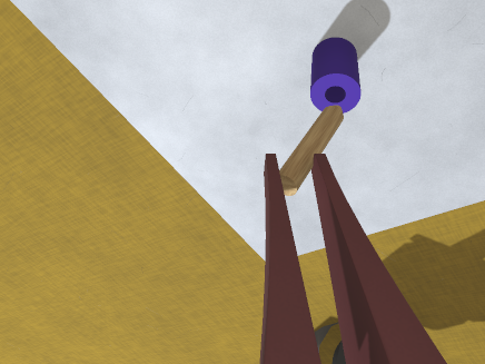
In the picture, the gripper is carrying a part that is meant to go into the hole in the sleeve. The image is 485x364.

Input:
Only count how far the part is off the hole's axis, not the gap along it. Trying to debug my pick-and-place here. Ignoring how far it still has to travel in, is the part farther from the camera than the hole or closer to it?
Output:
Closer

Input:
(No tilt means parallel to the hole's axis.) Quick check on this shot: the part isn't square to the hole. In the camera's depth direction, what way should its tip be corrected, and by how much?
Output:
Toward the camera, 4°

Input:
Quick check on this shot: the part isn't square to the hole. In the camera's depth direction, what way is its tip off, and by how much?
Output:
Away from the camera, 4°

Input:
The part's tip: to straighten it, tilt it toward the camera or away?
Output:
Toward, by 4°.

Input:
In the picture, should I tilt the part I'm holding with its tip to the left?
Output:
Yes

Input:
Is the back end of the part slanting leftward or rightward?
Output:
It slants leftward.

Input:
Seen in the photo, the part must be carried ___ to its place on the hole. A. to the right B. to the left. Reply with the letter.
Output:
B
